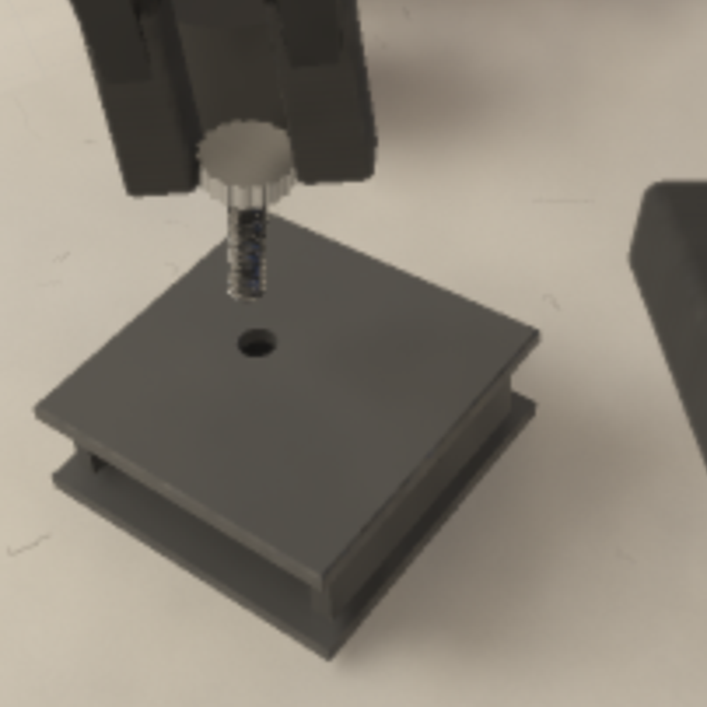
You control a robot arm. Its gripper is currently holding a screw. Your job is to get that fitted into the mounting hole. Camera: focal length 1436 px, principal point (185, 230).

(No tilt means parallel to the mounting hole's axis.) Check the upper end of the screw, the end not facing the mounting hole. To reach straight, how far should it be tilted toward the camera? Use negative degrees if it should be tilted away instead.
-5°

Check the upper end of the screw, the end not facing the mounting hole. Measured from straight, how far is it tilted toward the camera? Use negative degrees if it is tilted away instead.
5°

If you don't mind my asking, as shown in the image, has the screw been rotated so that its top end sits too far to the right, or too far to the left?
Its top end sits 5° too far to the right.

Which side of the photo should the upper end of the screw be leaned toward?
The left.

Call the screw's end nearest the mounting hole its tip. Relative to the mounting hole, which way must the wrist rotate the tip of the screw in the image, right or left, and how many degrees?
Right, 5 degrees
